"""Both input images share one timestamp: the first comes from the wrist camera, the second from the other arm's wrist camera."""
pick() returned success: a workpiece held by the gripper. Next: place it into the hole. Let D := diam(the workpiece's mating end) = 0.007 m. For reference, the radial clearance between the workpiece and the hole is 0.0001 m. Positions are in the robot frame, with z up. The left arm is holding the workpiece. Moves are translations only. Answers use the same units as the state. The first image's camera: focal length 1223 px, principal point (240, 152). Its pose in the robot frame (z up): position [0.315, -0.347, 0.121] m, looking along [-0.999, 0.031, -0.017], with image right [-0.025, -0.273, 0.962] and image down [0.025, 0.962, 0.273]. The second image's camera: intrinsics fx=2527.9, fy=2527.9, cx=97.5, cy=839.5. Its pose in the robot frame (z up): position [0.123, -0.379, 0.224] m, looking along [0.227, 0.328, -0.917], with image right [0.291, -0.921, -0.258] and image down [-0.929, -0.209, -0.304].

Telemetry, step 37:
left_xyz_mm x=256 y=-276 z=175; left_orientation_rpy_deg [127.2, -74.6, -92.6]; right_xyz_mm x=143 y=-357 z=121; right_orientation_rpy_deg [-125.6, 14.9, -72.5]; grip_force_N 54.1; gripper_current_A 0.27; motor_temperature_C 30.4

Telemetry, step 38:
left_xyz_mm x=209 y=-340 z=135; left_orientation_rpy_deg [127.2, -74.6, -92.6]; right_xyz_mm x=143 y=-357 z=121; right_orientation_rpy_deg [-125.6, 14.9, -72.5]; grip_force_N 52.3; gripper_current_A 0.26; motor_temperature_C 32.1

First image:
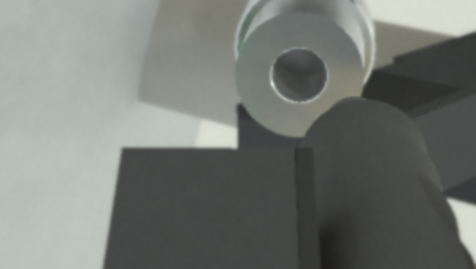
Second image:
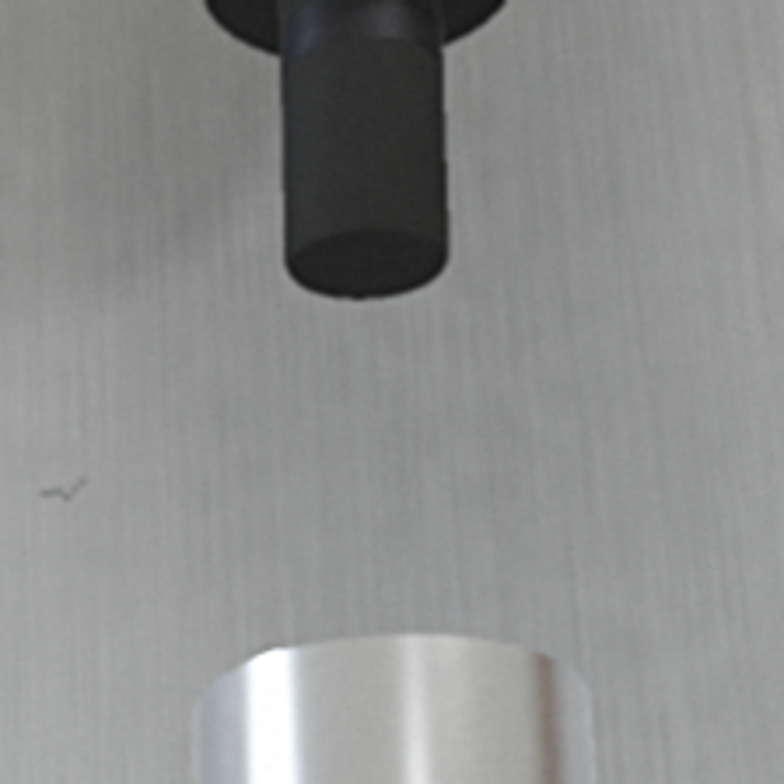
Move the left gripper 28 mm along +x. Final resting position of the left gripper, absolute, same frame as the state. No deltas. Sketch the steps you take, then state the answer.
Now at x=209 y=-340 z=135
Move by x=28 y=0 z=0
x: 209 + 28 = 237
y: -340 + 0 = -340
z: 135 + 0 = 135
Answer: x=237 y=-340 z=135

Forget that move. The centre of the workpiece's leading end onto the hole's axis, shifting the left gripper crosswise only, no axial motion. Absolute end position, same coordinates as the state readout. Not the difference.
x=209 y=-339 z=128

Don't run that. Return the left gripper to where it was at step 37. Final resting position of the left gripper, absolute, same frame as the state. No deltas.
x=256 y=-276 z=175
